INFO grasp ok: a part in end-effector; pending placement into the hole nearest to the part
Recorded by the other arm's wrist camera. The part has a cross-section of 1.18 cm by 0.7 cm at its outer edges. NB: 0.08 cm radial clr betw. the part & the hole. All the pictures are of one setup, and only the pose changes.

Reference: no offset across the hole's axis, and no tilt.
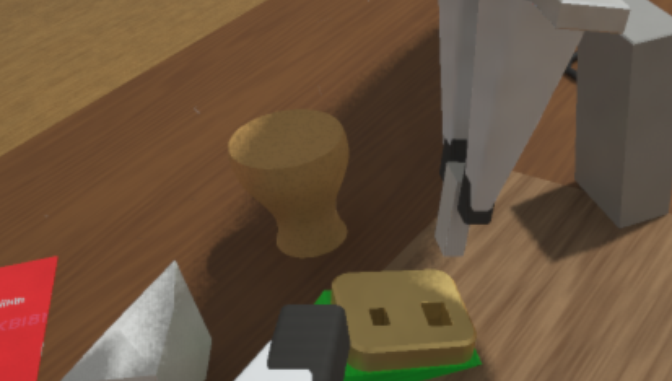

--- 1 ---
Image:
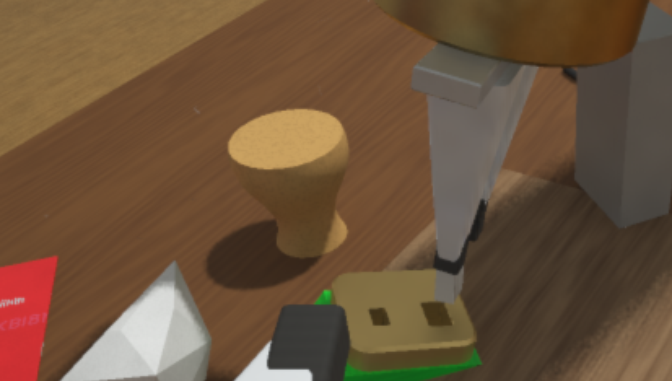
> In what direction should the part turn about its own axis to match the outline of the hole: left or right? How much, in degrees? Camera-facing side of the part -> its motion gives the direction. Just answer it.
right, 33°

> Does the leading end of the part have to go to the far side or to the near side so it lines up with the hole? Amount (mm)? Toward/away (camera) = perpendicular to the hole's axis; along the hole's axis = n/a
near side, 3.8 mm
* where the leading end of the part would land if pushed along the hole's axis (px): [445, 308]

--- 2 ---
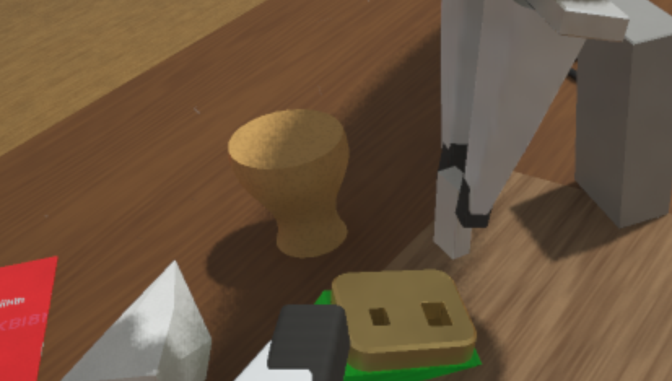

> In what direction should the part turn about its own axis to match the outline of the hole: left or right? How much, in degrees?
left, 20°

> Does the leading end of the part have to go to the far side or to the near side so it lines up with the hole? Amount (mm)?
near side, 7.0 mm
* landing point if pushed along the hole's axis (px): [441, 302]

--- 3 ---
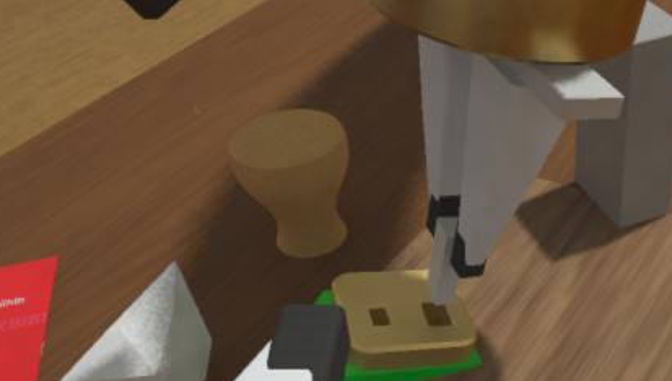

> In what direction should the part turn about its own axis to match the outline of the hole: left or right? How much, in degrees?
0°

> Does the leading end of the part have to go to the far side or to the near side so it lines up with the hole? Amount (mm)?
0.0 mm
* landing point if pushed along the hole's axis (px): [436, 313]

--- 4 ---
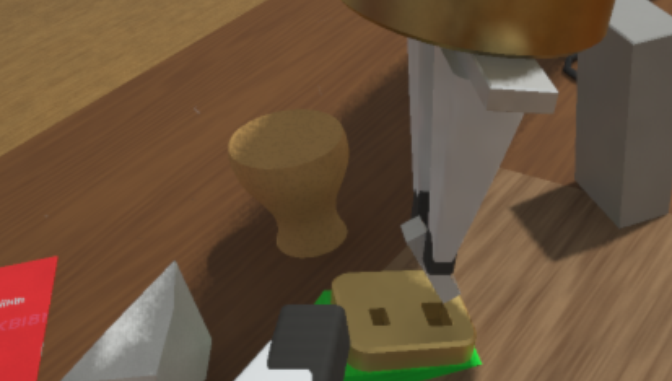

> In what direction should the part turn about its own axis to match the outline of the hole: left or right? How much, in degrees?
right, 3°

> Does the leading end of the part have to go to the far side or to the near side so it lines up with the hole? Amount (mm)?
near side, 0.4 mm
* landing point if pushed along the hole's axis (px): [444, 314]

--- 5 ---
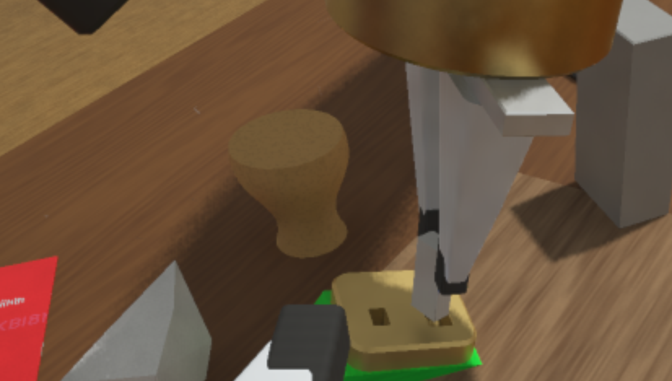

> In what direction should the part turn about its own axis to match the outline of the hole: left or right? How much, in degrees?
left, 29°

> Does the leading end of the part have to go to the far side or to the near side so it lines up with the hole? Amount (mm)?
far side, 6.7 mm
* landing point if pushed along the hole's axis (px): [427, 323]

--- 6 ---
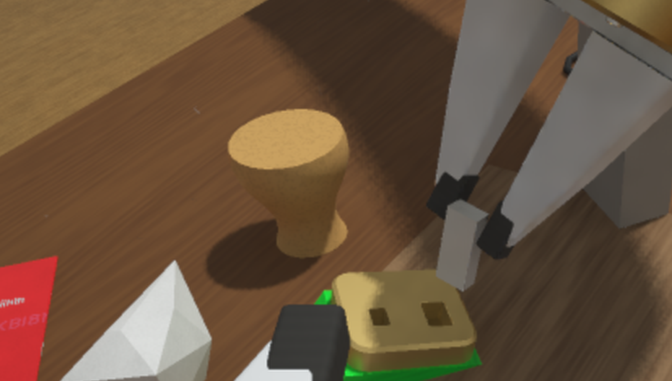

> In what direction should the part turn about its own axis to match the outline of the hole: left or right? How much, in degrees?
left, 38°

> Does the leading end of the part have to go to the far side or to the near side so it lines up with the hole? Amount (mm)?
far side, 0.1 mm
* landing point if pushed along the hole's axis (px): [447, 315]

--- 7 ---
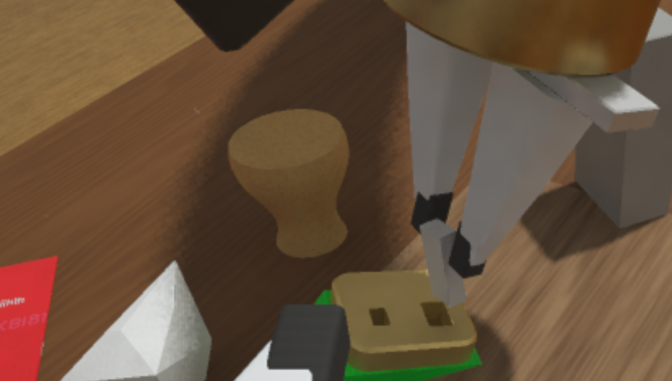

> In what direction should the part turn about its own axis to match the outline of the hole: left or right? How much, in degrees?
left, 19°

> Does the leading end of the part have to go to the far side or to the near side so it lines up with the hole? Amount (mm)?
near side, 1.4 mm
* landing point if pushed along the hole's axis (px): [446, 312]
